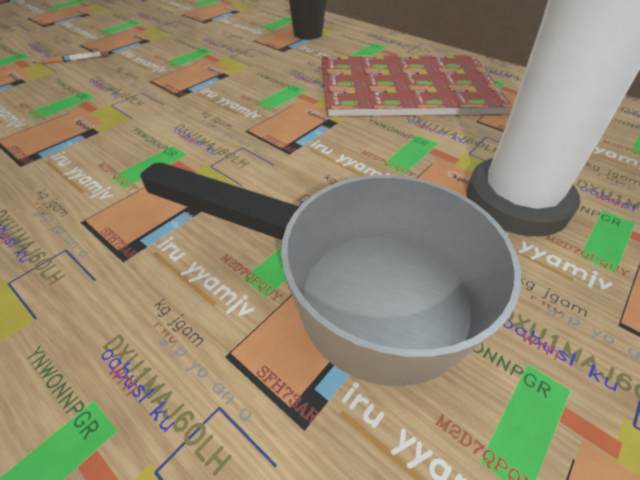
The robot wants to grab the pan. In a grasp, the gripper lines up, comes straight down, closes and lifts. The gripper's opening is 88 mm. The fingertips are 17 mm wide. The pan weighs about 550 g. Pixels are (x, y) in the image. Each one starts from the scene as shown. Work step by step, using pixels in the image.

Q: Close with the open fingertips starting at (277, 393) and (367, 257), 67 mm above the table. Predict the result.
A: Way in: clear.
Between the pads: nothing. They close 9 mm short of it.
Answer: The fingers miss it, and close on air.

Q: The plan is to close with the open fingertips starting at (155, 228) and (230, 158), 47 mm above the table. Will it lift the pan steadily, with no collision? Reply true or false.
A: Way in: clear.
The fingers overlap it by 7 mm from their tips.
Width at the pads: 21 mm
Once gripped, the pads press on it head-on.
Weight: about 550 g
Center of mass: (377, 277), 144 mm horizontally from the middle of where it's gripped
That's more twist than the pads can resist.
Answer: false
